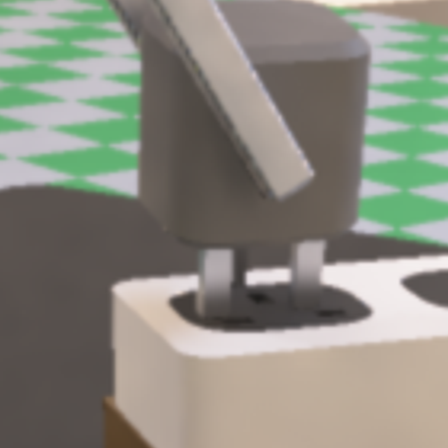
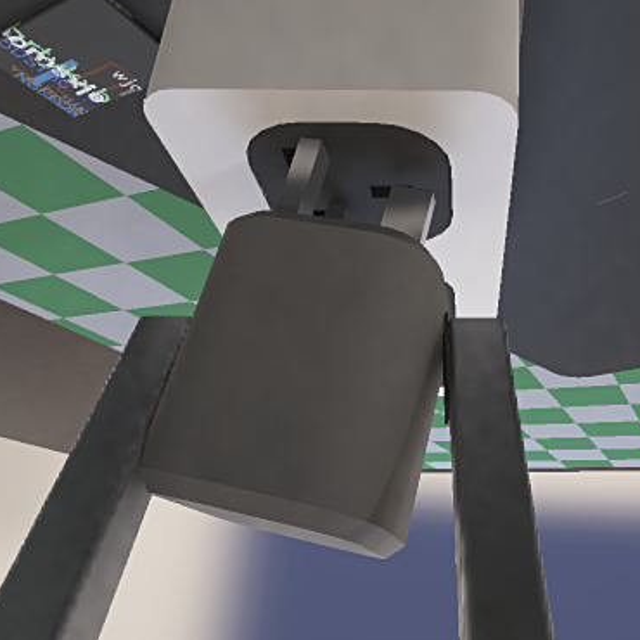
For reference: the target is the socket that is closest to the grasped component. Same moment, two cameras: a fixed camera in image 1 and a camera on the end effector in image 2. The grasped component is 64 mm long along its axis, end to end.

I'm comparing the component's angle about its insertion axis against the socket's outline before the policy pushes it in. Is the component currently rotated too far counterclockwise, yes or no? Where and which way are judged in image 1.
Yes.
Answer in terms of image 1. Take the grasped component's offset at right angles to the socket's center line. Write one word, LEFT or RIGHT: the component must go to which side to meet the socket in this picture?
RIGHT
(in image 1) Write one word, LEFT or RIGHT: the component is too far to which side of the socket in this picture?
LEFT
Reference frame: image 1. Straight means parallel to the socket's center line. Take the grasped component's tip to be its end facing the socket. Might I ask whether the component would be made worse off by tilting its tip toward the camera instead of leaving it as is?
No
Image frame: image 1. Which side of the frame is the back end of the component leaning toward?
Right
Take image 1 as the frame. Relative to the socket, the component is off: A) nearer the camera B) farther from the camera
B
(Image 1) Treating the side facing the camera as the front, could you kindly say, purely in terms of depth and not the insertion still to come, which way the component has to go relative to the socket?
Toward the front
